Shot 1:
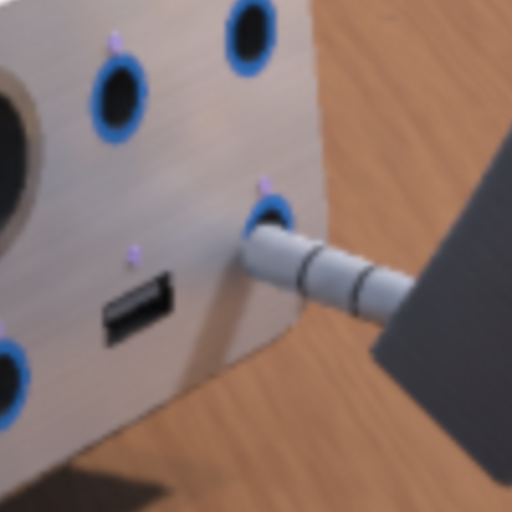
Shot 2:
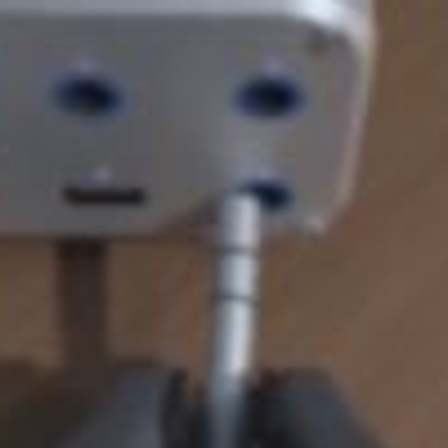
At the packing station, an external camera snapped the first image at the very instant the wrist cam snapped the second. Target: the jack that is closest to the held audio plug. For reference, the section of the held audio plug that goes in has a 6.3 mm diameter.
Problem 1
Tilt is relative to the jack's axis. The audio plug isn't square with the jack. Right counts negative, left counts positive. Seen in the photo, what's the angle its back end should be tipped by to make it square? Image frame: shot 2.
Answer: -4°
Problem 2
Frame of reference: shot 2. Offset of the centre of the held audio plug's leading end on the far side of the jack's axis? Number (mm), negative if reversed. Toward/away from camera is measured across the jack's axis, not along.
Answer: -0.1
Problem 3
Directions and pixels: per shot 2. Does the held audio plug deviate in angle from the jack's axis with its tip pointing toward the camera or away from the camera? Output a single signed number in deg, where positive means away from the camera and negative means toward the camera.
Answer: -9
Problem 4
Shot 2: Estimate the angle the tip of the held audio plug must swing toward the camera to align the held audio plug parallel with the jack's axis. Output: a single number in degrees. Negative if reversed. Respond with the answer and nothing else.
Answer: -9
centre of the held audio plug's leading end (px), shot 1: (253, 248)
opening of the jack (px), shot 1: (268, 238)
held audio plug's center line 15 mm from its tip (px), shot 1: (356, 288)
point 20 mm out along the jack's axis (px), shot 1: (412, 261)
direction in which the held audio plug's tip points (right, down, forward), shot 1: [-0.80, -0.25, 0.55]
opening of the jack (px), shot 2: (263, 197)
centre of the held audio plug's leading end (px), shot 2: (240, 199)
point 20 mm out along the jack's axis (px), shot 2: (264, 313)
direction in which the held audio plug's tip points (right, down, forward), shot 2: [0.06, -0.97, 0.24]
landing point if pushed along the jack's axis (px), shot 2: (240, 197)
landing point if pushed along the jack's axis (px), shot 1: (250, 248)
